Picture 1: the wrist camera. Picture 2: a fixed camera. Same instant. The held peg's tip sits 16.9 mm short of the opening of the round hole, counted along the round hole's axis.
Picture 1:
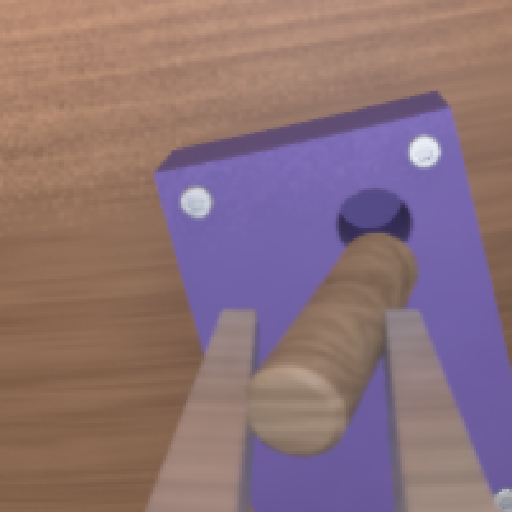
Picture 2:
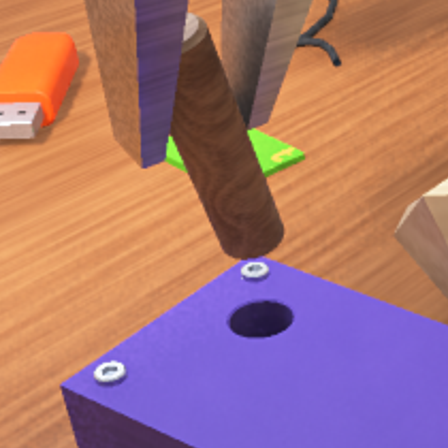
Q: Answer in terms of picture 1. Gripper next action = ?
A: Swing the held peg's rear end 15 degrees right, pivoting on its tip. Shift the held peg 1 mm towards the camera. Then slide it straight in.
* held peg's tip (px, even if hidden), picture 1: [380, 267]
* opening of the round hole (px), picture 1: [374, 225]
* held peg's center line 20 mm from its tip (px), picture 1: [345, 327]
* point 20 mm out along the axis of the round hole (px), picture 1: [382, 264]
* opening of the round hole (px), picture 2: [261, 317]
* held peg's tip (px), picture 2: [254, 240]
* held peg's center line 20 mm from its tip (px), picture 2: [216, 150]
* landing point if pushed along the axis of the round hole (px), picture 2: [265, 321]
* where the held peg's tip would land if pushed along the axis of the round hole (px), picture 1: [374, 233]
